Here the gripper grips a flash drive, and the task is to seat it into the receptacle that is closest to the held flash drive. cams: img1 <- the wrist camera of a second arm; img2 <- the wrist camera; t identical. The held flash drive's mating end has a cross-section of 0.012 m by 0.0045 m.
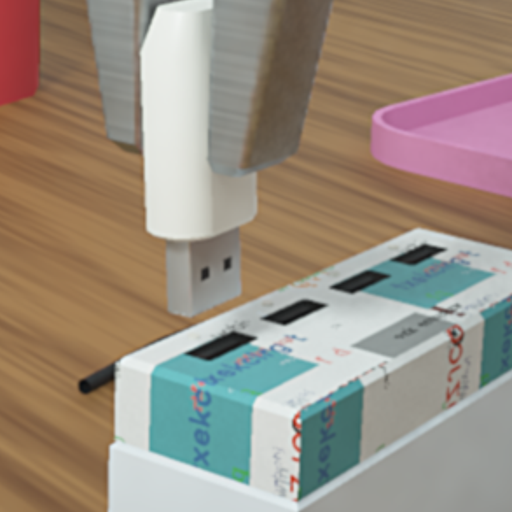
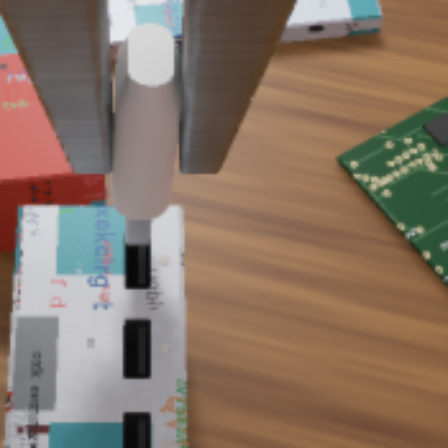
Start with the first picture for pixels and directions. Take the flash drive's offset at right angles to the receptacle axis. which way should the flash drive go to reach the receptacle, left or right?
right
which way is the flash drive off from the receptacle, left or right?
left
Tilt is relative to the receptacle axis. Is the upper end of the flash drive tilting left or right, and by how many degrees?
Left, 3 degrees
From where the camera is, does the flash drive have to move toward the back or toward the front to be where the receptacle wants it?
back
